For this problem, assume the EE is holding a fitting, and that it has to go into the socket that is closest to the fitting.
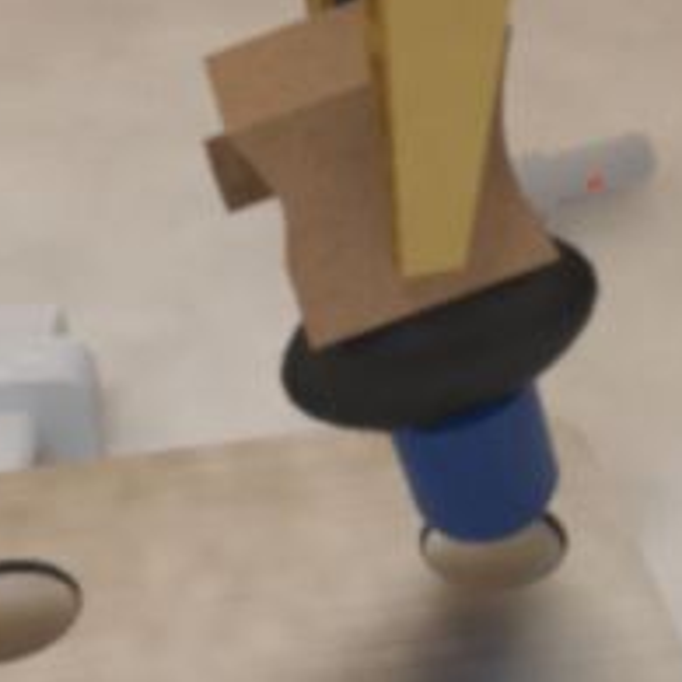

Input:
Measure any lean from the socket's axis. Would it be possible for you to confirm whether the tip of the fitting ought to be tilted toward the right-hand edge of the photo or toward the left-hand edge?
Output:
It ought to be tilted toward the left-hand edge.
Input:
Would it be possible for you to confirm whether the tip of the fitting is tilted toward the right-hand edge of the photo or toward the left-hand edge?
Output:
It is tilted toward the right-hand edge.
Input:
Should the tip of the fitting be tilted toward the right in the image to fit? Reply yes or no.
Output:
no
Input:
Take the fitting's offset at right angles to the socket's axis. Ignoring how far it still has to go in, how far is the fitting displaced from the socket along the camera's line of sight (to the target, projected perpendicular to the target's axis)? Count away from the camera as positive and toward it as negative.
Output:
-5 mm
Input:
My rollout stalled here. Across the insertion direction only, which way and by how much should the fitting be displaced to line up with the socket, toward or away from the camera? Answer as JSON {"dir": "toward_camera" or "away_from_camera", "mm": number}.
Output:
{"dir": "away_from_camera", "mm": 5}
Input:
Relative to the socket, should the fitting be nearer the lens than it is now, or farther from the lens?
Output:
Farther
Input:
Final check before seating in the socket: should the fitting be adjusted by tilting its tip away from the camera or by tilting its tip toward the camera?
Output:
It should be adjusted by tilting its tip 6.5° toward the camera.
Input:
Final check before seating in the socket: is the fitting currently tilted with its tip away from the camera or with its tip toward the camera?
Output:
It is tilted with its tip 6.5° away from the camera.
